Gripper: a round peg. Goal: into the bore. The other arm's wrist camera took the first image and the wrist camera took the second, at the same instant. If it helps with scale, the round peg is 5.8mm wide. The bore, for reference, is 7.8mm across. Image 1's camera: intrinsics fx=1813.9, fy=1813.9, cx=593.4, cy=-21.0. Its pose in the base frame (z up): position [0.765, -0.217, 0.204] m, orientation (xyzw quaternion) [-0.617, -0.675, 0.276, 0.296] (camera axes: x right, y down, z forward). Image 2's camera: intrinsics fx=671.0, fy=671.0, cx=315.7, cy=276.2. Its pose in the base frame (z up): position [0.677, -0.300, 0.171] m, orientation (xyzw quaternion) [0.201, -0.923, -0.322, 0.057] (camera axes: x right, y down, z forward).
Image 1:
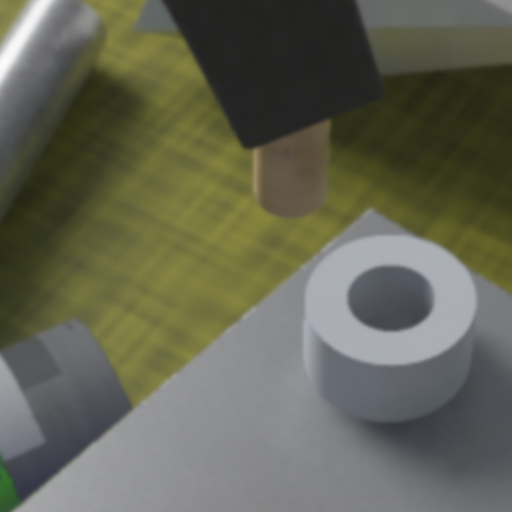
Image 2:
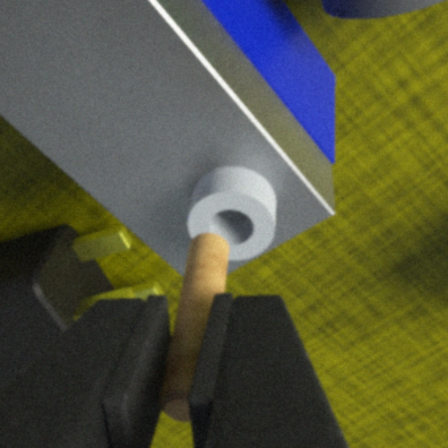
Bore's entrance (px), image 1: (391, 297)
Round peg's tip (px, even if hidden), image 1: (290, 198)
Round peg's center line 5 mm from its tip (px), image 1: (291, 154)
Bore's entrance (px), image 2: (231, 227)
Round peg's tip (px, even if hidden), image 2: (209, 244)
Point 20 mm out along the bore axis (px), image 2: (222, 308)
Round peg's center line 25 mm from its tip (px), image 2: (188, 378)
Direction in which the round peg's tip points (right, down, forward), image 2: [-0.02, -0.68, 0.74]
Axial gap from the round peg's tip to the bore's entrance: 16.1 mm
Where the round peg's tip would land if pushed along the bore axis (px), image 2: (219, 182)
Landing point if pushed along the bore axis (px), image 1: (290, 330)
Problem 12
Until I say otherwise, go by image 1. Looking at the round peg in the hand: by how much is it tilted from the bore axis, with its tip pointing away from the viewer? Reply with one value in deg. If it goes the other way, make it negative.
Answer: 0
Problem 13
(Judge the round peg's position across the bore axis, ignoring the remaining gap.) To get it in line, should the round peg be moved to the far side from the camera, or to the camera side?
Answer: To the far side from the camera, 3.7 mm.
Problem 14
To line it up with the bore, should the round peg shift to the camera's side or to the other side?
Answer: the other side
